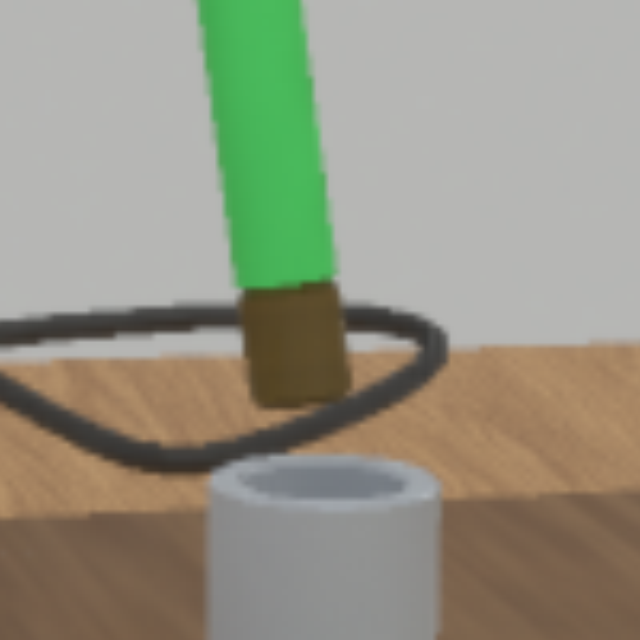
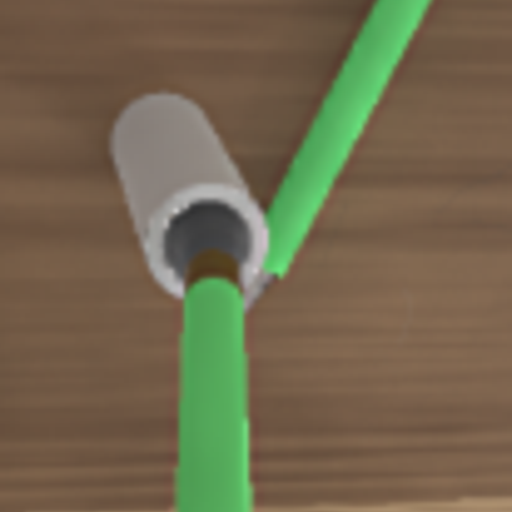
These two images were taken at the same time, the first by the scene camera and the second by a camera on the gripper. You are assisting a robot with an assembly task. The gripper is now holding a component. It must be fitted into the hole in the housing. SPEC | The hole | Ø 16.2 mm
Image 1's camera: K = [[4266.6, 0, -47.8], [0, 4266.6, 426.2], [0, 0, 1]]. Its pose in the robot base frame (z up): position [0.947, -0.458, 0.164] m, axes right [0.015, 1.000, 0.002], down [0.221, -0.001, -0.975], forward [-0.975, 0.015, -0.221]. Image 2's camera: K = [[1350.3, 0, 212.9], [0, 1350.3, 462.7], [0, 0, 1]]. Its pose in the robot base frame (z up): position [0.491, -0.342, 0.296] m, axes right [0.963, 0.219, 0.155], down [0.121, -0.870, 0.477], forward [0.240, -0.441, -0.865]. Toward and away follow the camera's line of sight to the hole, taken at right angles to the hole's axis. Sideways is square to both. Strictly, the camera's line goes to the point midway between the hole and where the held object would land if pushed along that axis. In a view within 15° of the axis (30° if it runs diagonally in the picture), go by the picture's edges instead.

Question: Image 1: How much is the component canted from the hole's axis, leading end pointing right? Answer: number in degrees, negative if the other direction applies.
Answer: +9

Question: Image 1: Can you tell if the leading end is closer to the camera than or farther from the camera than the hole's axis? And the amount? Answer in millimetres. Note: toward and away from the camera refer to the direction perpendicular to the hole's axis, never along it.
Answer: closer, 0.7 mm

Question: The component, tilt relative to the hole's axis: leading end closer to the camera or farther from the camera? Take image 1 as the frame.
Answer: closer

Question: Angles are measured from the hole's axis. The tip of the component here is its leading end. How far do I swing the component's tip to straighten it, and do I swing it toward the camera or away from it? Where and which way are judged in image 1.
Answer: 6°, away from the camera
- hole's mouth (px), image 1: (325, 478)
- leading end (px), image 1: (302, 403)
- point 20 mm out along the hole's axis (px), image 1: (329, 277)
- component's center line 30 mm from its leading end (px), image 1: (261, 96)
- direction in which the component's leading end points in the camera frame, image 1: [0.14, 0.99, 0.10]
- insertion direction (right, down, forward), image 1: [0.00, 0.98, 0.22]
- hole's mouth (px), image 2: (207, 244)
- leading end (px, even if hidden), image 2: (213, 272)
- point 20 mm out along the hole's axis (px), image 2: (225, 285)
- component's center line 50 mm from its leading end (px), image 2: (213, 429)
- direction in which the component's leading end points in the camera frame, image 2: [0.00, -0.58, 0.82]
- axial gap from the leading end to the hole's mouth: 7.6 mm
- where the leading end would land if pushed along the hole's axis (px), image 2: (206, 257)
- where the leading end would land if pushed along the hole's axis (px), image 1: (301, 479)

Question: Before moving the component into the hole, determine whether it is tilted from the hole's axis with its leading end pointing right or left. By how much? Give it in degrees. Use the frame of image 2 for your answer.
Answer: right, 11°

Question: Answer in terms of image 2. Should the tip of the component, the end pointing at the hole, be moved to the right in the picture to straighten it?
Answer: No
